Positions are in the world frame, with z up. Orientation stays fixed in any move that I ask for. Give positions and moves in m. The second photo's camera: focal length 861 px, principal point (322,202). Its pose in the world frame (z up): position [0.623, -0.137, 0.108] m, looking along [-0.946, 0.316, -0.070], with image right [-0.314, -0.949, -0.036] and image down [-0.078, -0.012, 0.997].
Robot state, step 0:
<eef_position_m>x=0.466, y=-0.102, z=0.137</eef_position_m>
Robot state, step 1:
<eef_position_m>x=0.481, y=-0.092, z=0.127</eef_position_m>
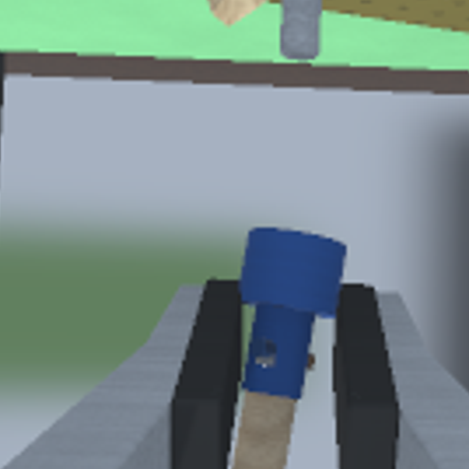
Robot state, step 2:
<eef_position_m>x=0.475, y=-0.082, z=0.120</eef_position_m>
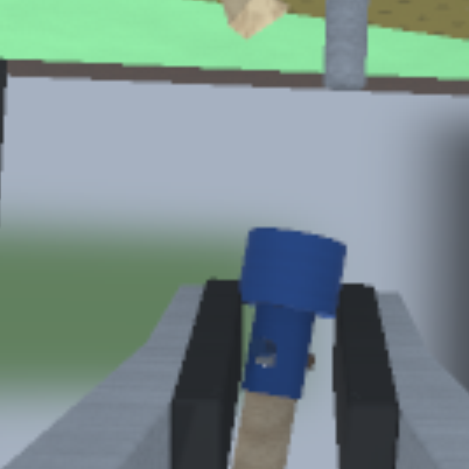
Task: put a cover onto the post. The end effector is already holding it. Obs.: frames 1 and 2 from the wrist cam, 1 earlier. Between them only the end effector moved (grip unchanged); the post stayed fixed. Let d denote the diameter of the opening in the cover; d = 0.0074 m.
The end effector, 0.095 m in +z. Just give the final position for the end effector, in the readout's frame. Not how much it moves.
x=0.475, y=-0.082, z=0.215
